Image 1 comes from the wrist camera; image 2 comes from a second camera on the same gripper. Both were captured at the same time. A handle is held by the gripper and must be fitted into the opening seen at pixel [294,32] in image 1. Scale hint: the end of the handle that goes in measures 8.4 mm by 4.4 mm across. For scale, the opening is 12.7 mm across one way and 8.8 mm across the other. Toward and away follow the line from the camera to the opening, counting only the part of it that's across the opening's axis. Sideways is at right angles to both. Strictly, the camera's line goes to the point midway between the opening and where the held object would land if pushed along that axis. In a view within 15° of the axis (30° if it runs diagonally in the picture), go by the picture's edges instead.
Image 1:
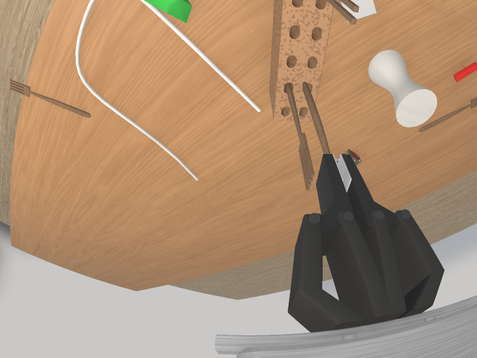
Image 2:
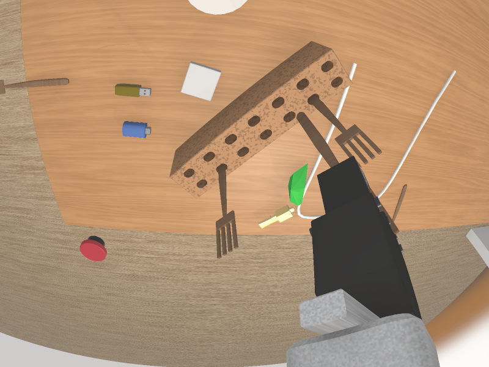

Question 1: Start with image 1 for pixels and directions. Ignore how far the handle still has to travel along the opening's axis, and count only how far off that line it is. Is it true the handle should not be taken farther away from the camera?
Yes
